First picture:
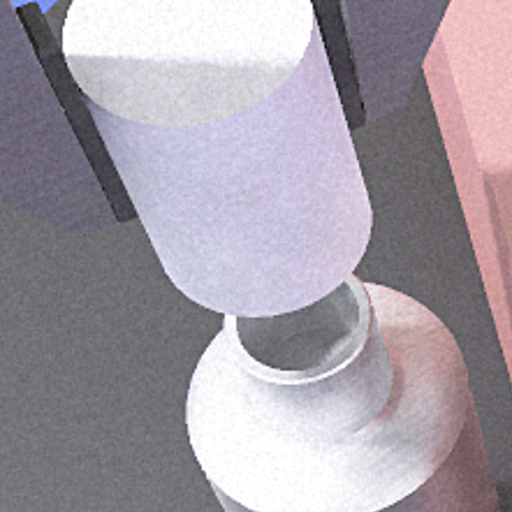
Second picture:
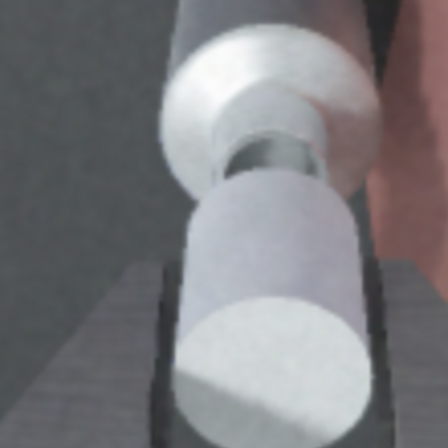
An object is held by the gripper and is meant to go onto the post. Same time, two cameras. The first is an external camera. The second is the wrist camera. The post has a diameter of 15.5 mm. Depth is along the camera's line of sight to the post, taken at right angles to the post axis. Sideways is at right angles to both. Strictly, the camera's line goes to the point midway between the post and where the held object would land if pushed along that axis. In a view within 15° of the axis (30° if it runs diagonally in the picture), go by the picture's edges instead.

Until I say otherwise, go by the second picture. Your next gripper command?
It's lined up and straight, so push it straight on.
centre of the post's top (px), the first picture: (297, 318)
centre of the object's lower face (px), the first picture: (265, 228)
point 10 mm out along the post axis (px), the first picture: (276, 261)
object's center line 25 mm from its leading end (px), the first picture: (197, 51)
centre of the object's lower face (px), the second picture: (272, 242)
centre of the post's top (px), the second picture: (271, 182)
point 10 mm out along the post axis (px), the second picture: (271, 219)
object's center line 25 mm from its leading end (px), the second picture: (272, 363)
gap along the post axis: 15.5 mm
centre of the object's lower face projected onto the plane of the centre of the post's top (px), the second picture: (272, 183)
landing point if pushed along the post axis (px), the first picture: (299, 318)

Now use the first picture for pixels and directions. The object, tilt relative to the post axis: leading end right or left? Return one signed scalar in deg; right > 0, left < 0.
0
